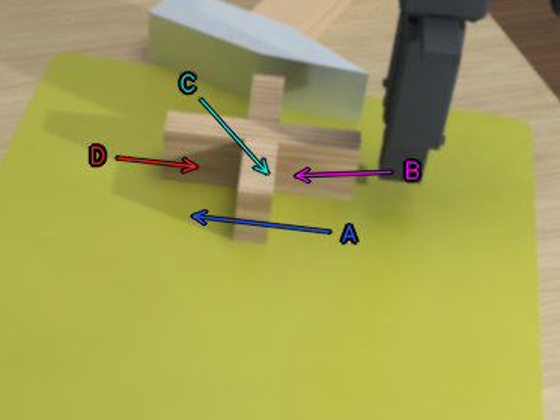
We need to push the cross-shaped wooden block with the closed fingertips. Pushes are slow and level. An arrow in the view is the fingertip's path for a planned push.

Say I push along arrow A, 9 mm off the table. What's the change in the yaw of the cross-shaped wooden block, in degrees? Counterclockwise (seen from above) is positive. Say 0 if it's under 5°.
-44
